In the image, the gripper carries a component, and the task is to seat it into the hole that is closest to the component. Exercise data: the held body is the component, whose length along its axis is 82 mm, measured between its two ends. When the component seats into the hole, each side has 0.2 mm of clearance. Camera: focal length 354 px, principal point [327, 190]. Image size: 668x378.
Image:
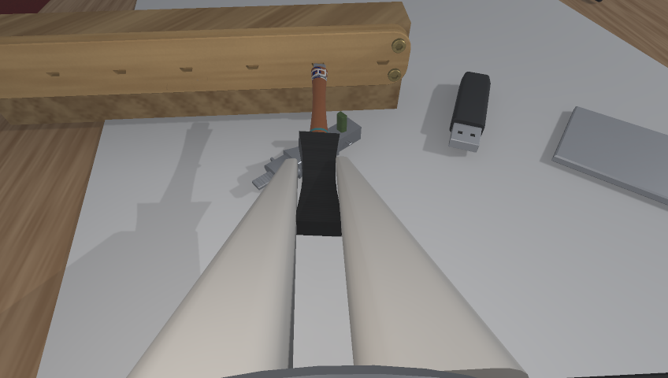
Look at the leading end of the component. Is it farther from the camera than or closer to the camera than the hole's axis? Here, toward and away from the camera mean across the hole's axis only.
closer
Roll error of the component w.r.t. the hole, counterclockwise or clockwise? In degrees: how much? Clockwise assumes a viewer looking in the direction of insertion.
clockwise, 6°
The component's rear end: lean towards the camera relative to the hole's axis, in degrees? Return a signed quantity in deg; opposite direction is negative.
0
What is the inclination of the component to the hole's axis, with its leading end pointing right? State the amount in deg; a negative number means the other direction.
2
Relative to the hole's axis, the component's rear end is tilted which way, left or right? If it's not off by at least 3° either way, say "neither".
neither
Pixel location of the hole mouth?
[317, 65]
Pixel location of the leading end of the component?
[319, 65]
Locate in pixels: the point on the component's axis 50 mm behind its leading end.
[318, 147]
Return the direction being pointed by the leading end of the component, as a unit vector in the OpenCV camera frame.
[-0.01, -0.76, 0.65]
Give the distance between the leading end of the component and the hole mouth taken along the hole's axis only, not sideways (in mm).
2.1 mm
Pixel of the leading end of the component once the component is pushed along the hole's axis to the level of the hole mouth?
[319, 62]
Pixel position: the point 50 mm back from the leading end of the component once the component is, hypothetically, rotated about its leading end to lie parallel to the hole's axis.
[323, 147]
